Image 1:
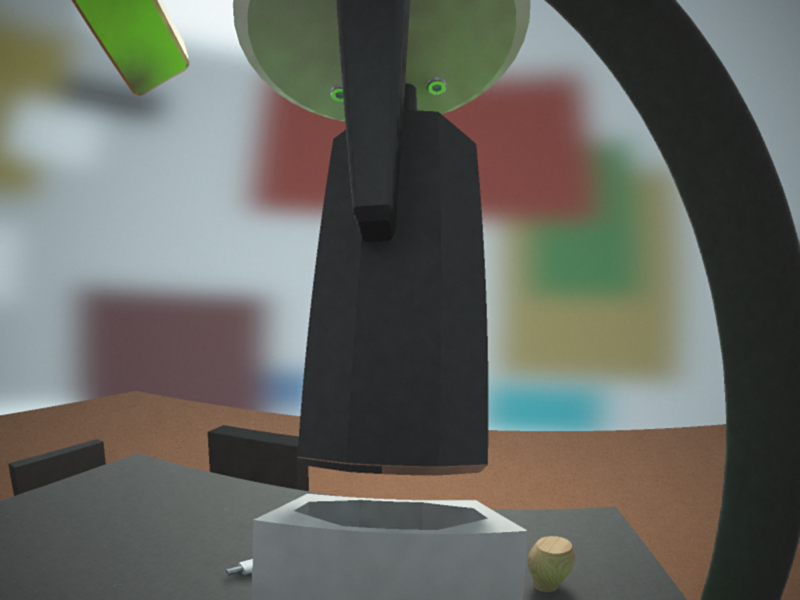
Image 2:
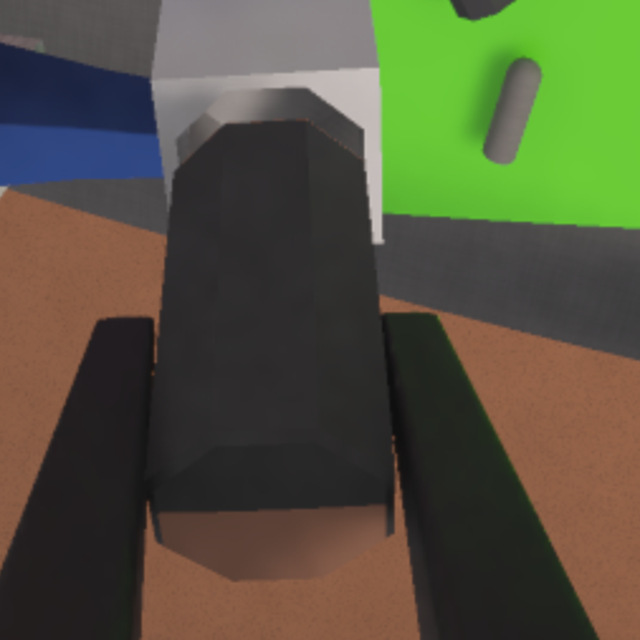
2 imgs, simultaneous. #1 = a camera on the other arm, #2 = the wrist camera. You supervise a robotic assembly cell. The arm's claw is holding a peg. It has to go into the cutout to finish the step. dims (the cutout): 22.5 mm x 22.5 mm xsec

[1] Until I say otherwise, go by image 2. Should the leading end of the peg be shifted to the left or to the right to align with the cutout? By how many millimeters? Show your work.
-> Leading end at [271, 193], cutout at [272, 165]
Gap along the axis ≈ 5.5 mm
Pushed straight in, it lands at [271, 165]
Its miss has a component of 0.8 px to the left
Scale that way ≈ 8.26 px/mm
Offset = 0.8 / 8.26 = 0.1 mm
Answer: right, 0.1 mm

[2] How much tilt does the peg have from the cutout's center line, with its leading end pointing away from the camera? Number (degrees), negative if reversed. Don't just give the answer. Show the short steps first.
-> Leading end at [271, 193]
30 mm back along its center line: [272, 376]
If it were straight, that would be at [271, 376]
The difference has a component of 0.3 px further from the camera
At about 6.87 px/mm, that's 0.3 / 6.87 = 0.0 mm
Its back end leans asin(0.0 / 30) = 0° that way
Answer: 0
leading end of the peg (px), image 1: [392, 469]
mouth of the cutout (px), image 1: [391, 512]
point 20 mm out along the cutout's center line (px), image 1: [397, 357]
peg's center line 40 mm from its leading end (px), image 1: [403, 193]
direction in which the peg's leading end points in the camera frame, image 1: [-0.04, 0.94, -0.33]
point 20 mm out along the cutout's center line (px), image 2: [272, 274]
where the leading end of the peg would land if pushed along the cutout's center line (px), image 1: [390, 512]

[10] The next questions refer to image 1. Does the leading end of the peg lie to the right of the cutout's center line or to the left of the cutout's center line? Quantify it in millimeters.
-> left, 0.1 mm
